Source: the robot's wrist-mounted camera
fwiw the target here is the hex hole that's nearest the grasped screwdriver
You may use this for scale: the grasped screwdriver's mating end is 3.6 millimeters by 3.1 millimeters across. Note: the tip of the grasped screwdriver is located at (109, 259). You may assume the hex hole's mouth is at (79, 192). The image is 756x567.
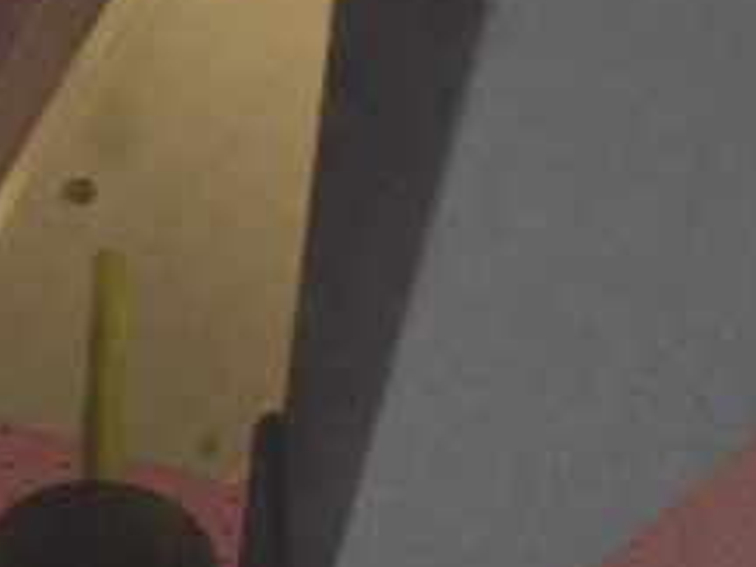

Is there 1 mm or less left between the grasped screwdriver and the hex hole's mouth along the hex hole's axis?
No
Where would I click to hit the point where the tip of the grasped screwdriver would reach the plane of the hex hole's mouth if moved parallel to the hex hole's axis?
(110, 200)
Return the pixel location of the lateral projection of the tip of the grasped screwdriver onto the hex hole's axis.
(77, 251)
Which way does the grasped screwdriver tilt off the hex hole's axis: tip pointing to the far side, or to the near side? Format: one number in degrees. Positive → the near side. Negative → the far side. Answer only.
-20
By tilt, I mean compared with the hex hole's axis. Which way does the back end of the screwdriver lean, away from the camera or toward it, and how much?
Toward the camera, 20 degrees.
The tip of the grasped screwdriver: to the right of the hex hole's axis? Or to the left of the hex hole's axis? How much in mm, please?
Right, 3.3 mm
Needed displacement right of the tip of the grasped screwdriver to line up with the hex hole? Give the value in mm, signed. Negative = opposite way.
-3.3
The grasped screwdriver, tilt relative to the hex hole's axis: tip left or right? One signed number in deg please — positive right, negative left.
1
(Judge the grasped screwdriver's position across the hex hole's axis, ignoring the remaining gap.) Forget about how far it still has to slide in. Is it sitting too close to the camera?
No
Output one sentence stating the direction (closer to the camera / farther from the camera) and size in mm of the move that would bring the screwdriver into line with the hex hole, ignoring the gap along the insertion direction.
Move it 1.1 mm closer to the camera.
